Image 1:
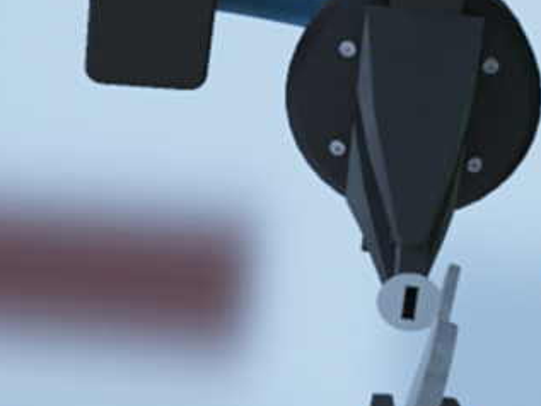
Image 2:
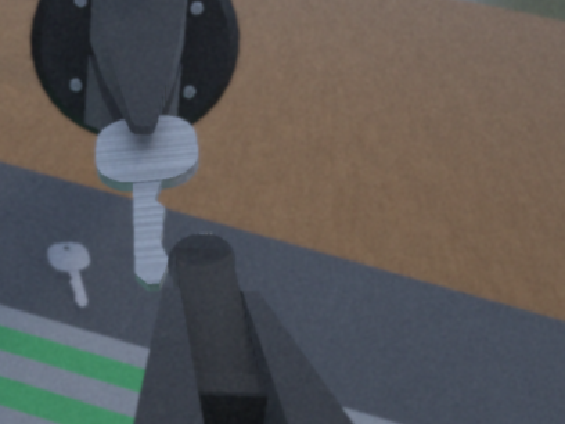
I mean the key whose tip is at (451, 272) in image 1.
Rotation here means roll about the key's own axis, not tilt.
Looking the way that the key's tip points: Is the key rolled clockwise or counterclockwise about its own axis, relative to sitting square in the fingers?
Clockwise
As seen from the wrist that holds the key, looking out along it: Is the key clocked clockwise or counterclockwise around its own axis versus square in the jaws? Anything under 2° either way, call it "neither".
Clockwise
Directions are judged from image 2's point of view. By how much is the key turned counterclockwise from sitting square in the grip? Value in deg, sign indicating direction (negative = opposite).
10
